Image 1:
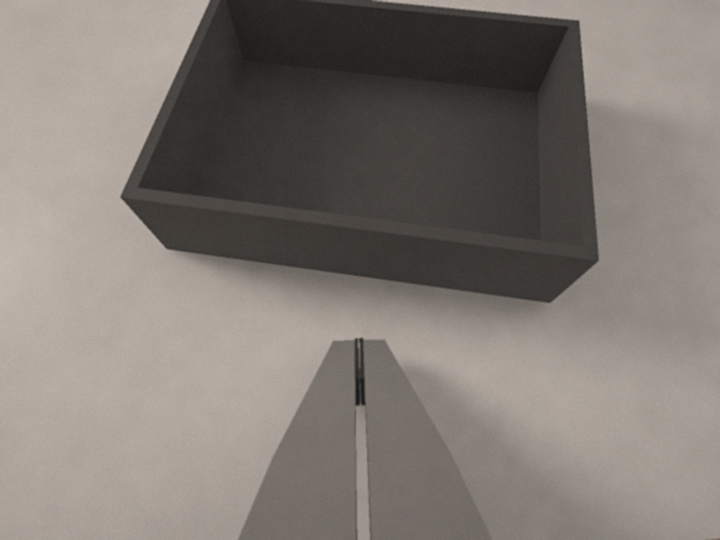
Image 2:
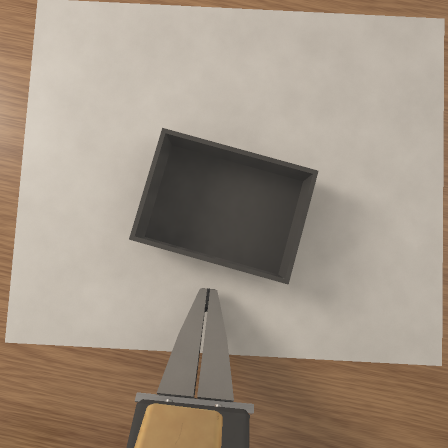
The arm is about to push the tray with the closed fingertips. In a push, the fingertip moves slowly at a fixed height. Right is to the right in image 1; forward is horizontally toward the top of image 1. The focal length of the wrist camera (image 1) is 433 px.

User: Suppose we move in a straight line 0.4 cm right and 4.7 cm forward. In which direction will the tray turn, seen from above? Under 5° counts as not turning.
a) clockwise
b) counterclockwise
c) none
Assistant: c
